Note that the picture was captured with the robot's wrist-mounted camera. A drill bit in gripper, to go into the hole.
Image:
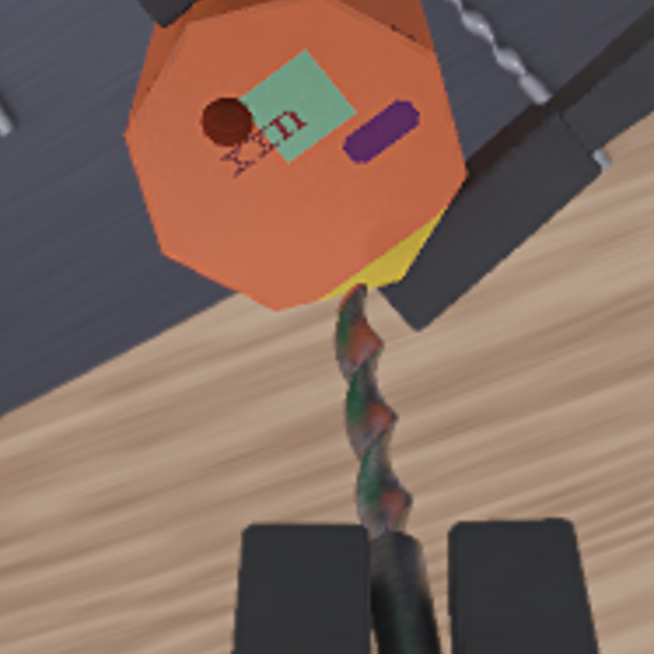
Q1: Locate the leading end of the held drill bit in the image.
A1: [352, 301]
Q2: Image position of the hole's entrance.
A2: [227, 122]
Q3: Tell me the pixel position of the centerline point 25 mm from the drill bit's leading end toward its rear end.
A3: [376, 447]
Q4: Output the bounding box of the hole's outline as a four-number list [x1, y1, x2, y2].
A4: [201, 97, 253, 147]
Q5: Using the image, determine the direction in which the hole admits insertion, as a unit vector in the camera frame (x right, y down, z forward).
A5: [-0.05, -0.21, 0.98]
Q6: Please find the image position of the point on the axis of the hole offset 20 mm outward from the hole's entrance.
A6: [220, 191]
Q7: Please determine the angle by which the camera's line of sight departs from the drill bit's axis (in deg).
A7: 32°
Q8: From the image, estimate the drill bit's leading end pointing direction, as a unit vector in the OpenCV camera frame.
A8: [-0.09, -0.32, 0.94]
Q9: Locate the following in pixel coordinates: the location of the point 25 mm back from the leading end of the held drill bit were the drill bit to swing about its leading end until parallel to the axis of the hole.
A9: [362, 418]
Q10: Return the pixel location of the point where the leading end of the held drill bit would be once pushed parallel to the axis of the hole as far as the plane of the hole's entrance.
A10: [349, 262]
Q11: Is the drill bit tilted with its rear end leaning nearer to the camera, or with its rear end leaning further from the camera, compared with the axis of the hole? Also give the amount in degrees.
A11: Further, 7°
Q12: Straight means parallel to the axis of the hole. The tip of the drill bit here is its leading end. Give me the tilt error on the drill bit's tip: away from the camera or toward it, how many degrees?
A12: Toward the camera, 7°
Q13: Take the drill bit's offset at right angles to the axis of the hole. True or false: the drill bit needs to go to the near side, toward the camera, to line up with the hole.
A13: True
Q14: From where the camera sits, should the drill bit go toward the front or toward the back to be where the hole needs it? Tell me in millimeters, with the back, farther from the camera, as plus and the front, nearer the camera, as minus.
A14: -15.6 mm
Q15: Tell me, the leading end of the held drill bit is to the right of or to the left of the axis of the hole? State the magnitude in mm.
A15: Right, 12.6 mm
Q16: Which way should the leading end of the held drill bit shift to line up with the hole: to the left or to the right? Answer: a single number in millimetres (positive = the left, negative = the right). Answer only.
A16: 12.6
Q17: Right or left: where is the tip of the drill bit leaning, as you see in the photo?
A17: left
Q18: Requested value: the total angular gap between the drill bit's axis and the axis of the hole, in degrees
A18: 7°
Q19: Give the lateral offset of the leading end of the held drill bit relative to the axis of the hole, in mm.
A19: 20.1 mm
